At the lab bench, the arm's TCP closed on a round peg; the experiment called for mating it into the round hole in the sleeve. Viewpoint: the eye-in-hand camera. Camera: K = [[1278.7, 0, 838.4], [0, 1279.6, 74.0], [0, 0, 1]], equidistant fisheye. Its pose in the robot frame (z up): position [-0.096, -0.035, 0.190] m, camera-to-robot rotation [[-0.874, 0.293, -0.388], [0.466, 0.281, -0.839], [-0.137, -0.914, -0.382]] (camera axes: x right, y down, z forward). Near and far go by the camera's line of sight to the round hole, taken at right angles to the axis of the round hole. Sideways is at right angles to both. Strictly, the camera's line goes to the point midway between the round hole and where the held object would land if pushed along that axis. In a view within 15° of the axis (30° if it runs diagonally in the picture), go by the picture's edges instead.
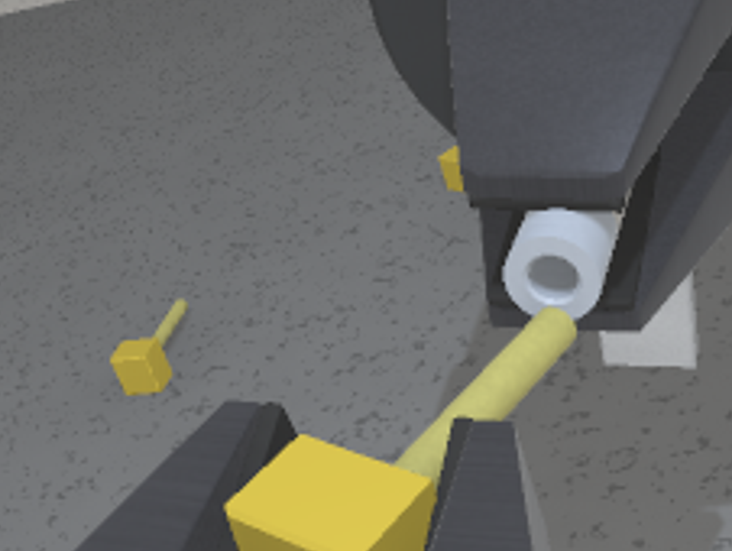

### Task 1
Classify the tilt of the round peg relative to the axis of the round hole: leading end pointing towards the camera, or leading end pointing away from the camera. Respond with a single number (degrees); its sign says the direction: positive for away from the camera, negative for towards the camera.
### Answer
-8
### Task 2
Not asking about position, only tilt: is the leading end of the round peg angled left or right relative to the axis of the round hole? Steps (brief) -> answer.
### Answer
Leading end at [557, 326]
30 mm back along its center line: [387, 509]
If it were straight, that would be at [492, 526]
The difference has a component of 107.2 px left
At about 12.21 px/mm, that's 107.2 / 12.21 = 8.8 mm
Its rear end leans asin(8.8 / 30) = 17° that way, so its leading end points right
Answer: right
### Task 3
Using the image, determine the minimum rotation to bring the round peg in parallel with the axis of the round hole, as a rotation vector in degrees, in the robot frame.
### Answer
[-2, 1, 19]
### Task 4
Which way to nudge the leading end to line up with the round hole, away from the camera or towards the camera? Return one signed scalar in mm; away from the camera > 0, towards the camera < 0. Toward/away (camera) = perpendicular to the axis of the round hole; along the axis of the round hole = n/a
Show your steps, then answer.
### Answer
Leading end at [557, 326], round hole at [552, 280]
Gap along the axis ≈ 0.9 mm
Pushed straight in, it lands at [558, 321]
Its miss has a component of 36.7 px away from the camera
Scale that way ≈ 8.27 px/mm
Offset = 36.7 / 8.27 = 4.4 mm
Answer: -4.4
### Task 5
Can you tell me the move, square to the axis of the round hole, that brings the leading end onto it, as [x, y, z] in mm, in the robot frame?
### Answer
[-0.5, 0.2, 4.8]
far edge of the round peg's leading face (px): [552, 341]
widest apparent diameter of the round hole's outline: 50 px
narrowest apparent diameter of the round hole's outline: 42 px
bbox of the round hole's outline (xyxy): [527, 258, 576, 301]
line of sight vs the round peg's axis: 46°
